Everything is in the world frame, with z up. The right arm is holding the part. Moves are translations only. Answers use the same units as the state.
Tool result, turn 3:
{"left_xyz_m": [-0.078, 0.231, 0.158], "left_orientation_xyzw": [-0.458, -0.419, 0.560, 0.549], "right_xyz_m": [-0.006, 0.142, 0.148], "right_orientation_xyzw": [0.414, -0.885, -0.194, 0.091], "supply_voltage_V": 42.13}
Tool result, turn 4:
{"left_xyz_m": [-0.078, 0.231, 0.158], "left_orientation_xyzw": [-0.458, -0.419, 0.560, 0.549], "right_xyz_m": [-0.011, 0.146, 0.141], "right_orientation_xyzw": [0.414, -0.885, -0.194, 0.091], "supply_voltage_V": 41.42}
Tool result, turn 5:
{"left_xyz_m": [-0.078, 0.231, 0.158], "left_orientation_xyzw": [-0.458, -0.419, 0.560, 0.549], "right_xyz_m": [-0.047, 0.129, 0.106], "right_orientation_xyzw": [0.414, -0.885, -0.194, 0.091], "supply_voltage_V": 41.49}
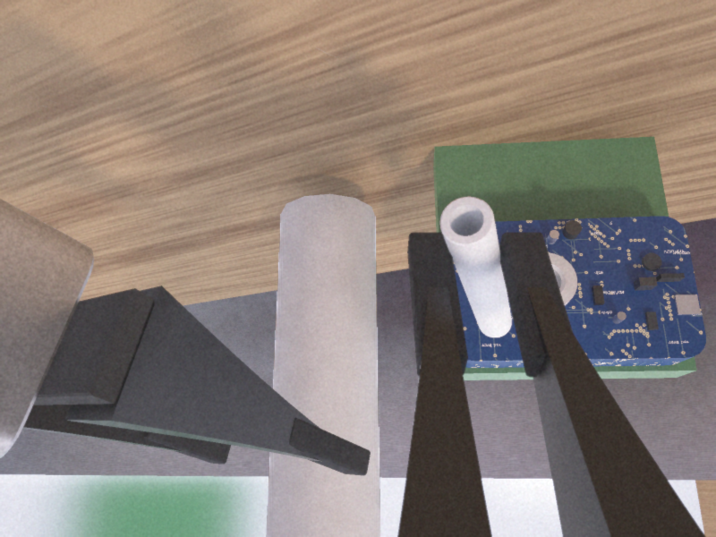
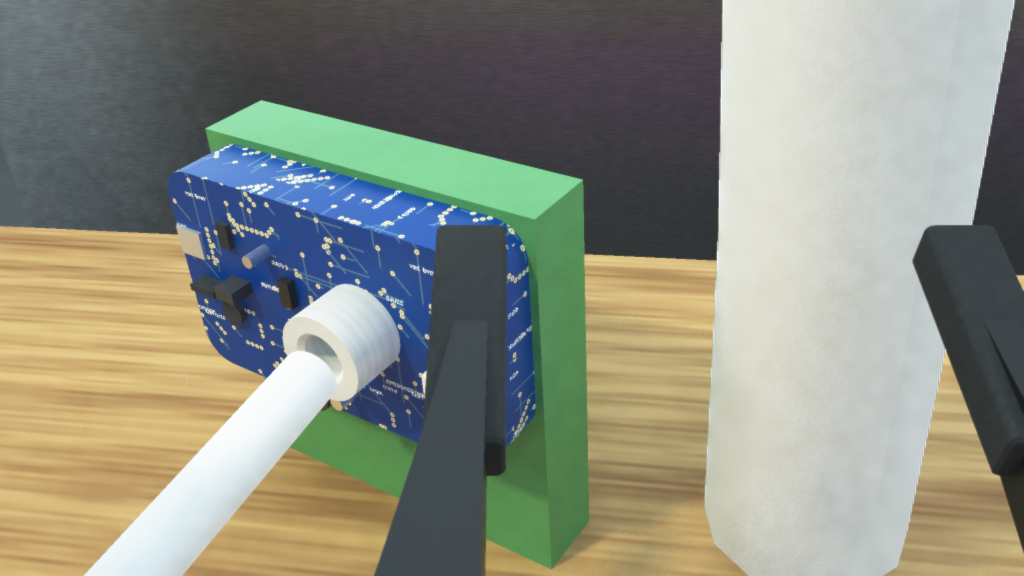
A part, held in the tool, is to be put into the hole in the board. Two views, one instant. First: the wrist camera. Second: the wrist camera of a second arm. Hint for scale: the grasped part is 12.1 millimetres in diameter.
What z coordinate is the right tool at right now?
0.106
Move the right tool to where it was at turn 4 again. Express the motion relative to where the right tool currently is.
[0.036, 0.017, 0.035]
